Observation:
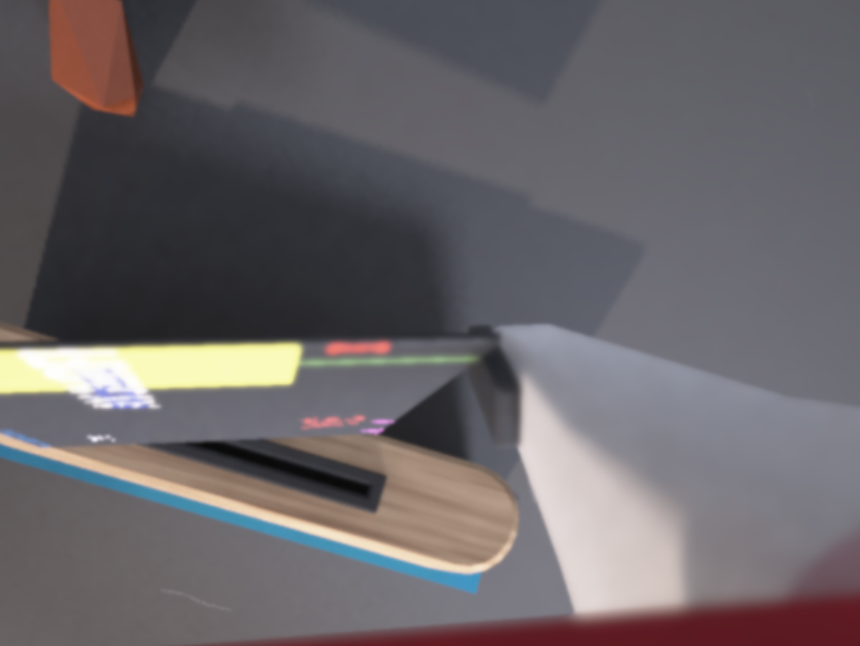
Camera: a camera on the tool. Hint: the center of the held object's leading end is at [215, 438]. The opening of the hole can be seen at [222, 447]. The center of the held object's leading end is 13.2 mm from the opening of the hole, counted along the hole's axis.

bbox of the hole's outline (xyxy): [71, 398, 368, 495]
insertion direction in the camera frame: [-0.15, 0.26, 0.95]
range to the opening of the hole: 17.5 cm
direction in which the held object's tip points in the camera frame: [-0.22, 0.23, 0.95]
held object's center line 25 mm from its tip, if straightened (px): [196, 418]
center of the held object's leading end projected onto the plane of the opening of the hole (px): [223, 446]
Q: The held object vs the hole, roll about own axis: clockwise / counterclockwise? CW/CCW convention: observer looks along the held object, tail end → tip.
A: counterclockwise
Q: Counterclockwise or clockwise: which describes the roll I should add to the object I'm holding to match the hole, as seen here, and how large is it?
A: Clockwise, 19°.
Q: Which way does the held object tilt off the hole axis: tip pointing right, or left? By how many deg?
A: 4 degrees left
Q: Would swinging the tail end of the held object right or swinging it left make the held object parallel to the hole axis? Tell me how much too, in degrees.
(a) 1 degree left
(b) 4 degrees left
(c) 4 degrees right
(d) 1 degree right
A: b
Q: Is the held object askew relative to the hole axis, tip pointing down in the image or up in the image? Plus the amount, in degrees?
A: 1 degree up
